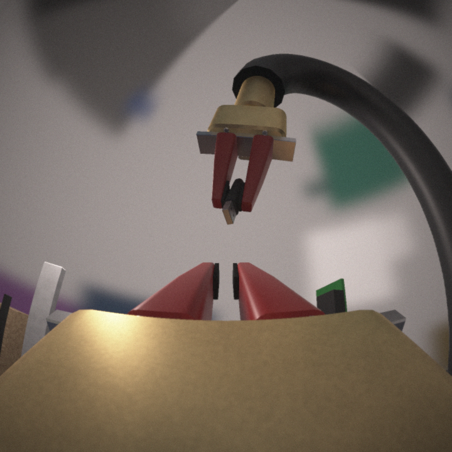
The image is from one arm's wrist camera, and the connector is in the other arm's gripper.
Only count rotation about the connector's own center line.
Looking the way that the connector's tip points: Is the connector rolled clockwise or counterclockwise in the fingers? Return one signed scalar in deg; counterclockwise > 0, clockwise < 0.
-18.5
